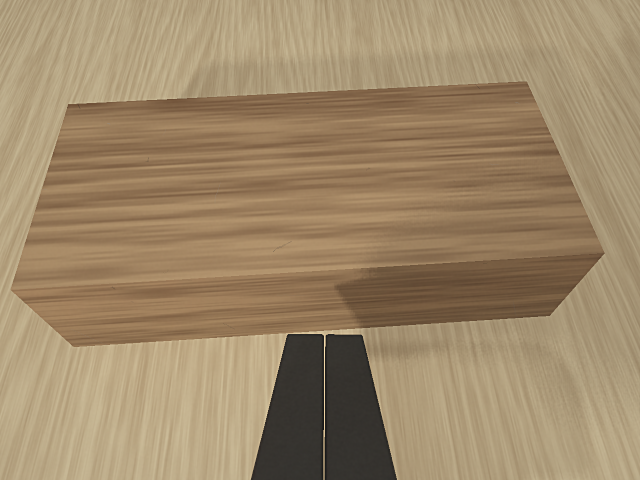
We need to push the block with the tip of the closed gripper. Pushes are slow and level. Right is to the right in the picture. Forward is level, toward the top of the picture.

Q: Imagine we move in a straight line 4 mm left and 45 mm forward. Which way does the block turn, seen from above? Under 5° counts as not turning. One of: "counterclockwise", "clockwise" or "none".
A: none

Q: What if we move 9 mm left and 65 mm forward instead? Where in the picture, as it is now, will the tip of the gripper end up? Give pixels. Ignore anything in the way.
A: (286, 138)
